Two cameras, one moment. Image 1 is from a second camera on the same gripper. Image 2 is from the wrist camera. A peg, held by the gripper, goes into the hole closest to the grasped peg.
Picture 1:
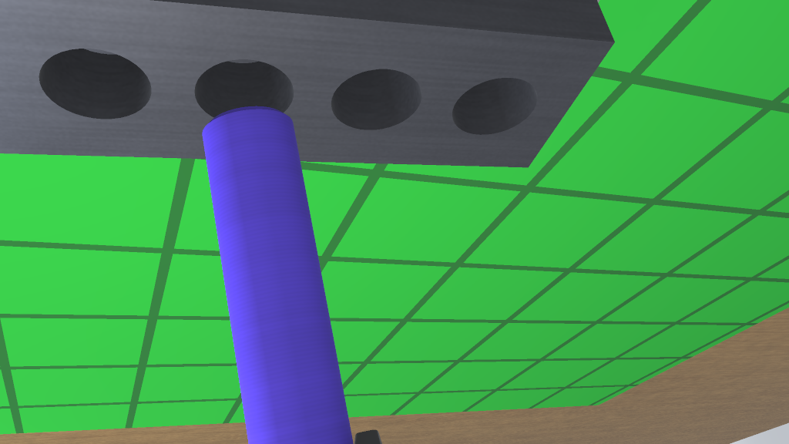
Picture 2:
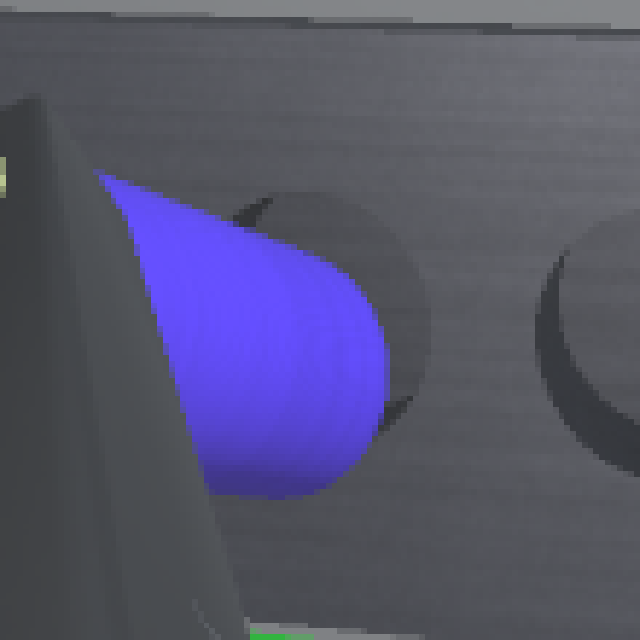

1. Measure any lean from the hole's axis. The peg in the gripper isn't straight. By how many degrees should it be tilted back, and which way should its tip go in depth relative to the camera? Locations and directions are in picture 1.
14°, tip away from the camera

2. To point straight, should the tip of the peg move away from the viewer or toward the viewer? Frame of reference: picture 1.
away

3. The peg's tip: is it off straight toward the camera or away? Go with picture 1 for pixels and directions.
Toward, by 14°.

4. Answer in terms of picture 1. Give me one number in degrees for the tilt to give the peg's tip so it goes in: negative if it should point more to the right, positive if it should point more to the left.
-6°

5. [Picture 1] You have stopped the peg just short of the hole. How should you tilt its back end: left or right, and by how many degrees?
Left, 6°

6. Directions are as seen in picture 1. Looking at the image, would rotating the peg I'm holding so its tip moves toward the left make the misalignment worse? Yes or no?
Yes

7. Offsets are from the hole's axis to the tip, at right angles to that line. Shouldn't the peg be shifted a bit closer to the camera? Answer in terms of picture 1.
No

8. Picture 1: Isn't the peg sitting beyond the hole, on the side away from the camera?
No

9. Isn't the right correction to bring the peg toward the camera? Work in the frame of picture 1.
No
